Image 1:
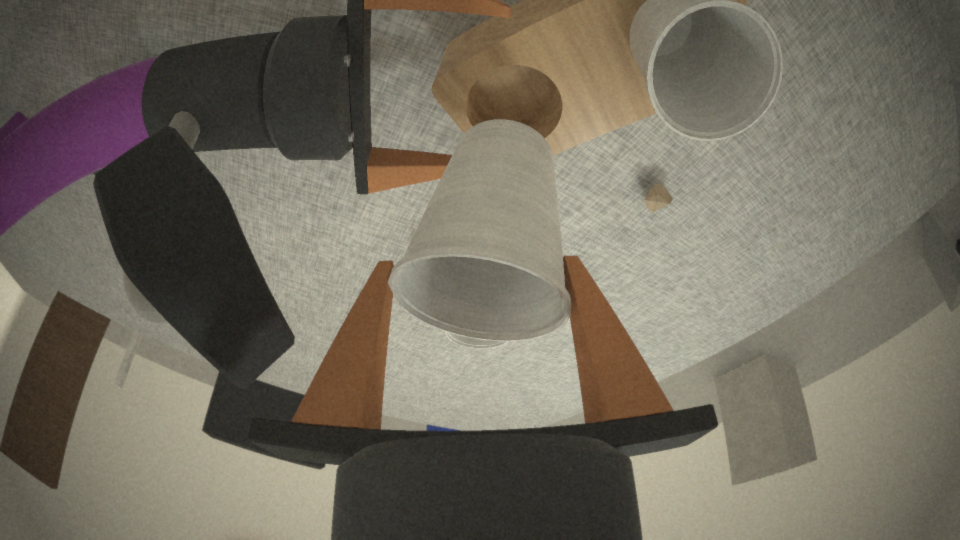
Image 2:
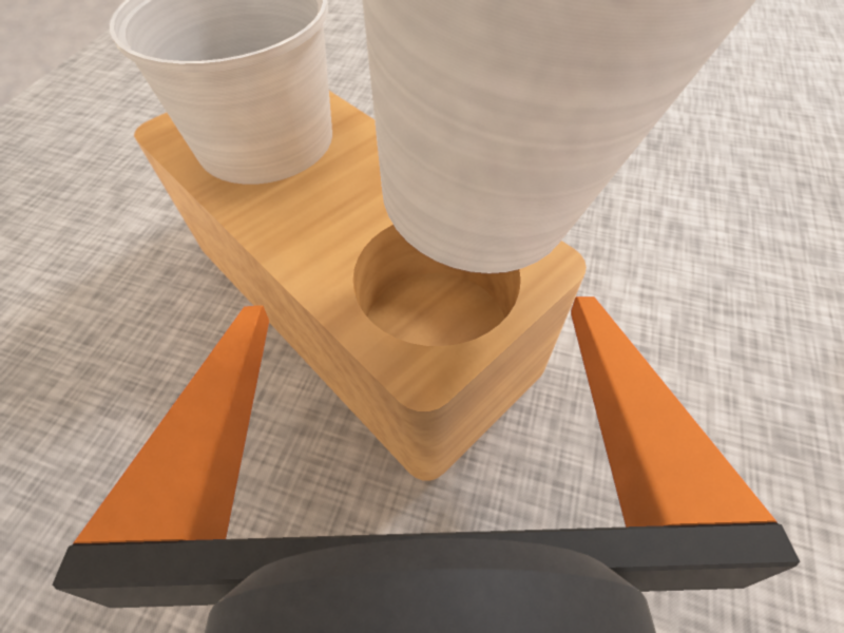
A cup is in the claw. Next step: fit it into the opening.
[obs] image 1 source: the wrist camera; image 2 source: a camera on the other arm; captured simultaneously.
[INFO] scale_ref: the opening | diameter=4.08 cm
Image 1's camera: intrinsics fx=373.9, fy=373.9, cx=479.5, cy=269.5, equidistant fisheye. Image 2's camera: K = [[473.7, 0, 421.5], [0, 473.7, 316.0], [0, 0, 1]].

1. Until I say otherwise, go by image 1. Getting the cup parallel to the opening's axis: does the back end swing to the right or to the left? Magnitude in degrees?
right, 7°
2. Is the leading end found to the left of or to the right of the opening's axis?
left
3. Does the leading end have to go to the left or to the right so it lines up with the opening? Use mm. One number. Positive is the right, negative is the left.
4.7
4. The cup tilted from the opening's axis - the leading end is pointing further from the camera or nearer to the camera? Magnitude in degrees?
nearer, 5°
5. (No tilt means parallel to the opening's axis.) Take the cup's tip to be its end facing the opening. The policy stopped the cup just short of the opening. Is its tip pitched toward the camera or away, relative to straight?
Its tip is pitched toward the camera.
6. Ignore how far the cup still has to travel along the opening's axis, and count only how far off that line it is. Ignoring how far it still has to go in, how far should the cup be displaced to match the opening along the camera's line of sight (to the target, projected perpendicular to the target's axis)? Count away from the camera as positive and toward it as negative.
-6.6 mm
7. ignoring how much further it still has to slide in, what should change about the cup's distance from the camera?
make it closer
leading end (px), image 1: (504, 158)
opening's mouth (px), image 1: (514, 108)
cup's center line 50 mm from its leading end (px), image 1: (484, 271)
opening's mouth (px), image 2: (436, 274)
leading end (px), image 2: (477, 193)
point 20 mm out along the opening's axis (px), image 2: (436, 213)
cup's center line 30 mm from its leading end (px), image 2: (522, 40)
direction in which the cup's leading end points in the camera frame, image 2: [-0.11, 0.47, 0.87]
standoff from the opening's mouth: 27.7 mm
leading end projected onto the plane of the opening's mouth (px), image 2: (468, 282)
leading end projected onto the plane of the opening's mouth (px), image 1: (504, 122)
